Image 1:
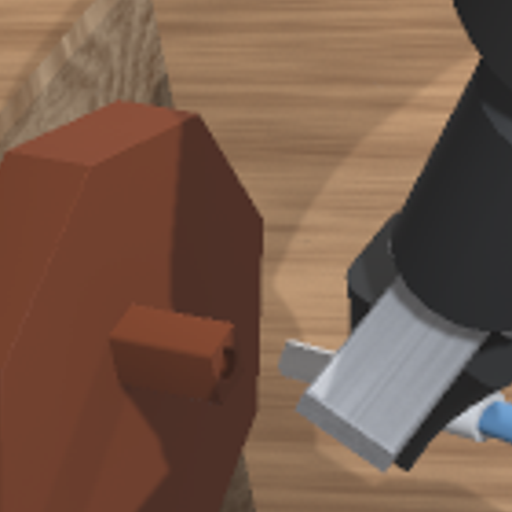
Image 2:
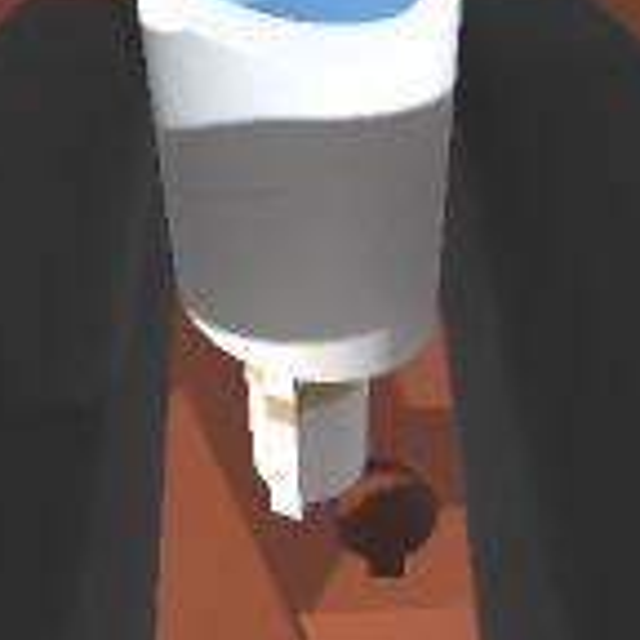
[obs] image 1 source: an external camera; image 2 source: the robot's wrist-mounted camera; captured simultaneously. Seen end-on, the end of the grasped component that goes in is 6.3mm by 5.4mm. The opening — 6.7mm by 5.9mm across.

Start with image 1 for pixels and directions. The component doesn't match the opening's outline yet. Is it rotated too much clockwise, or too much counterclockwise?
It's rotated too much clockwise.
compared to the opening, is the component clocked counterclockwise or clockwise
clockwise
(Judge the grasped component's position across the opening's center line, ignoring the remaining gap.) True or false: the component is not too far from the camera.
False
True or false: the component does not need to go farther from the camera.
True
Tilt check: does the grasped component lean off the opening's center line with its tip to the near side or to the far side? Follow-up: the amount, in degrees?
Far side, 4°
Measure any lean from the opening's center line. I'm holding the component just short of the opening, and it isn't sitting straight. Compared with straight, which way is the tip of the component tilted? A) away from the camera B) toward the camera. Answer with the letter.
A
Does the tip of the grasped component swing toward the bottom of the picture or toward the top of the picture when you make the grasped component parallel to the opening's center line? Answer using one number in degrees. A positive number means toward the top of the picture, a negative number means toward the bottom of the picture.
-4
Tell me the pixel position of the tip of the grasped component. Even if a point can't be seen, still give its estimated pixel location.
(286, 360)
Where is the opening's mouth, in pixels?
(228, 364)
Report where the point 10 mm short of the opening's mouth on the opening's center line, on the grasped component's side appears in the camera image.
(280, 374)
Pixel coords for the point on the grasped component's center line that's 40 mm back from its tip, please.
(491, 417)
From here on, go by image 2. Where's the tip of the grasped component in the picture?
(310, 451)
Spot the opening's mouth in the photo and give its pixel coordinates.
(382, 508)
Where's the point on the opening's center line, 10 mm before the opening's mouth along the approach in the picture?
(365, 429)
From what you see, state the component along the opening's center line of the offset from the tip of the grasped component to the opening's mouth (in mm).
10.2 mm
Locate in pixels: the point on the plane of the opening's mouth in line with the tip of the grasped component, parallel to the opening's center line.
(332, 529)
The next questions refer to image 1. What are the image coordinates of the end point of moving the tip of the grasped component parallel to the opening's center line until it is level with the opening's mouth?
(233, 349)
